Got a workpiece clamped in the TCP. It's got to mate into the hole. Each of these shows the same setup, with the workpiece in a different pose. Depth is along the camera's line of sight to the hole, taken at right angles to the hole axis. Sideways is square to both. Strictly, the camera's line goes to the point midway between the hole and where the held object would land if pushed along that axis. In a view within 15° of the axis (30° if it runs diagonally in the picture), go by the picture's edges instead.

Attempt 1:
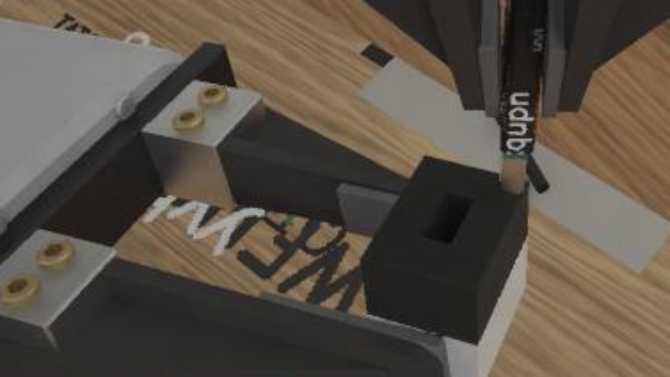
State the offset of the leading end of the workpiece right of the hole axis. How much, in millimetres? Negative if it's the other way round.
9.9
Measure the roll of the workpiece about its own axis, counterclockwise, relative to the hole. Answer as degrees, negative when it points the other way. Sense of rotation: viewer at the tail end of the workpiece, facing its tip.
20
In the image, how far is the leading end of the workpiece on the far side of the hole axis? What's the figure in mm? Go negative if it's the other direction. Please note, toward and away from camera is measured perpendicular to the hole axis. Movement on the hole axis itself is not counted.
4.8
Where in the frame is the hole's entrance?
(448, 216)
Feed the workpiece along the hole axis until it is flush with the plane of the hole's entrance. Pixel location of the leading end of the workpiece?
(510, 193)

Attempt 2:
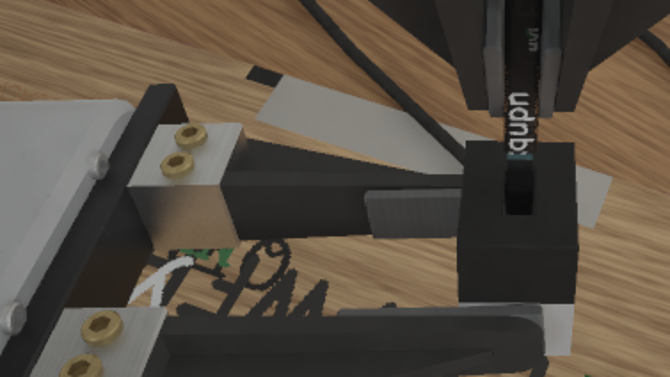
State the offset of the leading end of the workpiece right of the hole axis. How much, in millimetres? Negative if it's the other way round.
0.0
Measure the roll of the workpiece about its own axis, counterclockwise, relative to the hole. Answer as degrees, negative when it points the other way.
0
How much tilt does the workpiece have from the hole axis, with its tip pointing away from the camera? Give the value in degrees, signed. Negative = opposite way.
0
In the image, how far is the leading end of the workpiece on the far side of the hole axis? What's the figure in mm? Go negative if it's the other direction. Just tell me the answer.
0.0
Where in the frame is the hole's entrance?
(519, 189)
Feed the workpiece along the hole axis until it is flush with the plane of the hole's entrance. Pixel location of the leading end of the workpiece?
(519, 189)

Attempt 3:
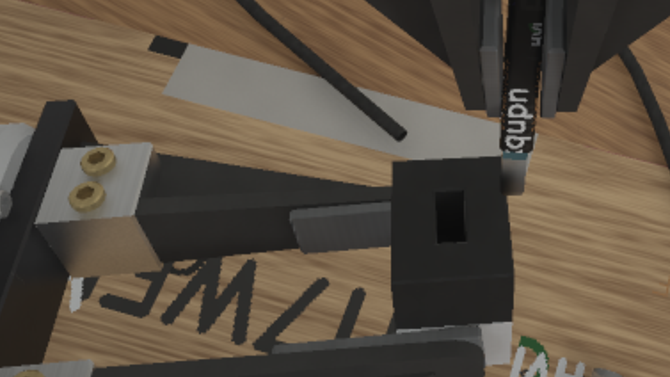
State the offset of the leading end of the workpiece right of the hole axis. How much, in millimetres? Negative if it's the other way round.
9.8
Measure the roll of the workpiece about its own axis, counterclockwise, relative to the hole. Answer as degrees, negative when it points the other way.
-6
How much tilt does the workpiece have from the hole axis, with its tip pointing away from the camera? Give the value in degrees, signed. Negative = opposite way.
-9
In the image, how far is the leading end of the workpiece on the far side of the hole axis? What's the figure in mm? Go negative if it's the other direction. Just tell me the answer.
2.9
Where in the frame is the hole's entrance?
(450, 214)
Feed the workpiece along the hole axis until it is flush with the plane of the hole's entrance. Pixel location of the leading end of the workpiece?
(511, 199)

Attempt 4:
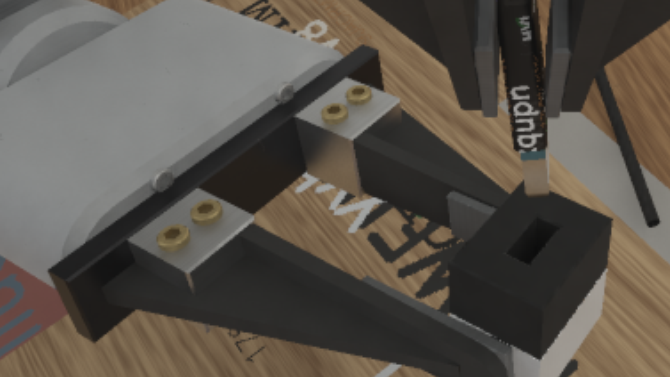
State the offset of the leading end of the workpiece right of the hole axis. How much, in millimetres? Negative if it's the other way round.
0.5
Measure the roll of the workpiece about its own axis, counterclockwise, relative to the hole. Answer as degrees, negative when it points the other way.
31
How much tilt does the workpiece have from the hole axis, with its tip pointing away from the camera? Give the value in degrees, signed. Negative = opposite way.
-4
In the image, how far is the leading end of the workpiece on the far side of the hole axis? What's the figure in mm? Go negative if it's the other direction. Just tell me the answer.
-3.7
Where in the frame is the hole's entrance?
(533, 238)
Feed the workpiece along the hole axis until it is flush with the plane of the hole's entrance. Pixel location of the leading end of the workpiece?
(535, 254)

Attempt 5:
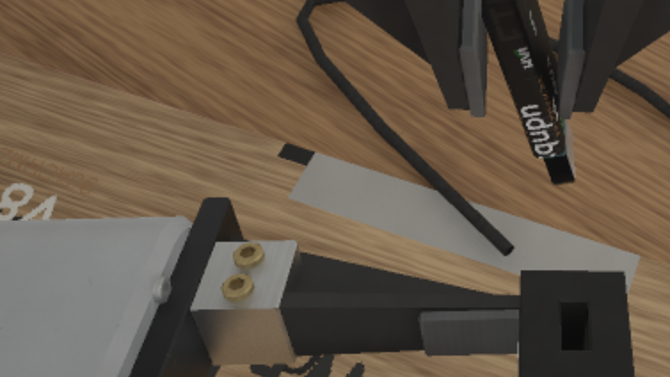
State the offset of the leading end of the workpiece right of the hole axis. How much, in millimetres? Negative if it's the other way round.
-3.6
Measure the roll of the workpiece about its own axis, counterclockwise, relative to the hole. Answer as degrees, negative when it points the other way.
0
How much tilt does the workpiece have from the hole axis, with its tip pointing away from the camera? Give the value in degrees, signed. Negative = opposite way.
9
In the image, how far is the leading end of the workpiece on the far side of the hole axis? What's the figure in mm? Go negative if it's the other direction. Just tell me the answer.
11.9
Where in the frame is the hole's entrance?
(575, 324)
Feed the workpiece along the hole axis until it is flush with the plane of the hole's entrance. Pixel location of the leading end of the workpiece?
(558, 268)

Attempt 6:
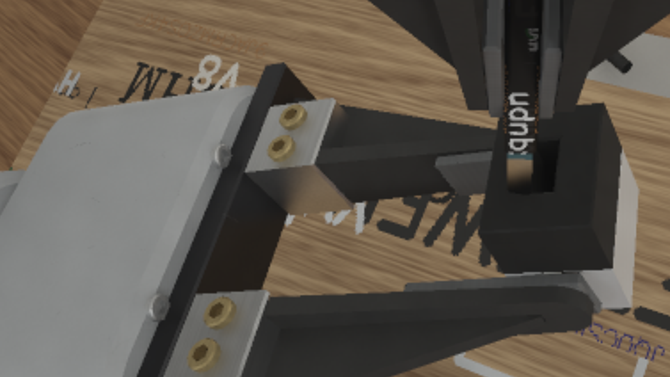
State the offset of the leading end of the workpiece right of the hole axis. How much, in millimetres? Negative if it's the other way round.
-4.1
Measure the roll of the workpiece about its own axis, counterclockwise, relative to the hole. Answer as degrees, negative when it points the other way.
9
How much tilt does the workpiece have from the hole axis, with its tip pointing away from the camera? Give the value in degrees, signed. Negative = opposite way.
-3
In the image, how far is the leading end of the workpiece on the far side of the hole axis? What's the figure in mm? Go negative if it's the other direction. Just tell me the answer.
-1.0
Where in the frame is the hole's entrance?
(542, 164)
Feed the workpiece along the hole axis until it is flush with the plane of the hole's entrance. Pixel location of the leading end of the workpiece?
(522, 181)

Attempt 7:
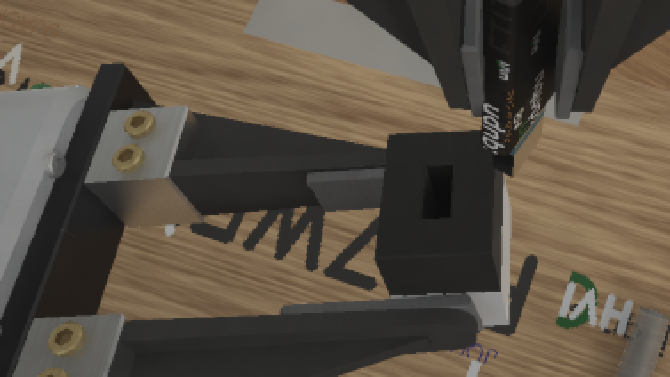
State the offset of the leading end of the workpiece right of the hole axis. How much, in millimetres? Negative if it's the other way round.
13.9
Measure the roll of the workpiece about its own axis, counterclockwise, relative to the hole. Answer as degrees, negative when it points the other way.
-31
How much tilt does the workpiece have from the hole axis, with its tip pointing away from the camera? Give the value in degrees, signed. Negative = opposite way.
3
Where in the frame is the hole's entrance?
(437, 190)
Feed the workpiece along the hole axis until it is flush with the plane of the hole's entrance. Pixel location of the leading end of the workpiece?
(519, 170)

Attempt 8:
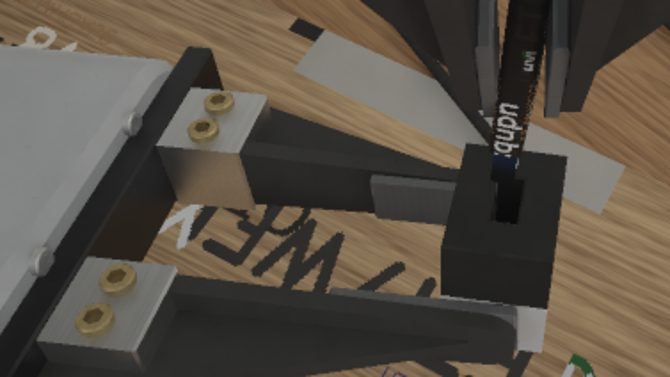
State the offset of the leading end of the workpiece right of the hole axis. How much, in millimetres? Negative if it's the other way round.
-0.7
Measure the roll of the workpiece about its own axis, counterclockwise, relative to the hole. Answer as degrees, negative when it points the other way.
-3
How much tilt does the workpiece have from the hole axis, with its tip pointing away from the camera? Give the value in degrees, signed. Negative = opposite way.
5
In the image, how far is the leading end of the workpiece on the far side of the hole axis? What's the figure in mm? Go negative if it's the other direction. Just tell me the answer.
-2.9
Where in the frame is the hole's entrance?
(507, 198)
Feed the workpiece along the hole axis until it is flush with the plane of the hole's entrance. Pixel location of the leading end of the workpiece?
(502, 210)
